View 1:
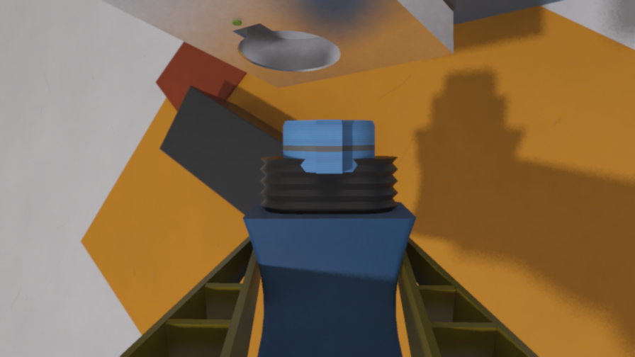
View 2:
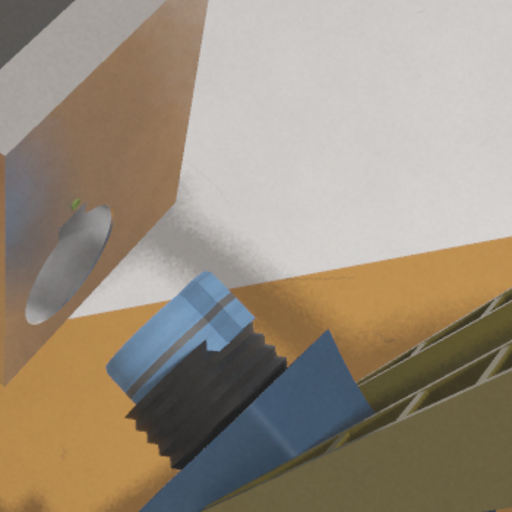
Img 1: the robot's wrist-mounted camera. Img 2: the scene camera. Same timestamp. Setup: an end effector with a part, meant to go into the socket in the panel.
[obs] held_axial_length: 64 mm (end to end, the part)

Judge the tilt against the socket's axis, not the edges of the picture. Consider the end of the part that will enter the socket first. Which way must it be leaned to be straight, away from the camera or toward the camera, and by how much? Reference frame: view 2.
Away from the camera, 10°
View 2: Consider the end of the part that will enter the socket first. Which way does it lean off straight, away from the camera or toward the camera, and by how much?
Toward the camera, 10°
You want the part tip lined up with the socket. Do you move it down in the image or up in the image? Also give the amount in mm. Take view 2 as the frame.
up, 0.9 mm
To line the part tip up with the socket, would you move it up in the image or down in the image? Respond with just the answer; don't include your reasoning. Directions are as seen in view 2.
up
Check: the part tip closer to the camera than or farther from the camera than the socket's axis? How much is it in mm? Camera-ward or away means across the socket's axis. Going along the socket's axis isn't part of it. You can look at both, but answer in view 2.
farther, 12.1 mm
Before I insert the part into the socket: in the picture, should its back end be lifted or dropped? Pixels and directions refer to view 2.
Lifted
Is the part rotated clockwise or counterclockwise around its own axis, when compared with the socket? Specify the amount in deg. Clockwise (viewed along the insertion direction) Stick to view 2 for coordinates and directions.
clockwise, 33 degrees
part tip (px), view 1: (328, 120)
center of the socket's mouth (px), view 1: (289, 52)
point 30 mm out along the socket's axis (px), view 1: (282, 175)
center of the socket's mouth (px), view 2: (70, 264)
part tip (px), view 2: (149, 325)
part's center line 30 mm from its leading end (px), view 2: (269, 452)
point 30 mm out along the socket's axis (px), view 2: (212, 363)
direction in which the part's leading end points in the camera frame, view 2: [-0.68, -0.71, 0.18]
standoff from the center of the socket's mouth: 14.6 mm
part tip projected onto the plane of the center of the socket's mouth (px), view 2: (84, 280)
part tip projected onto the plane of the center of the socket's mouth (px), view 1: (331, 65)
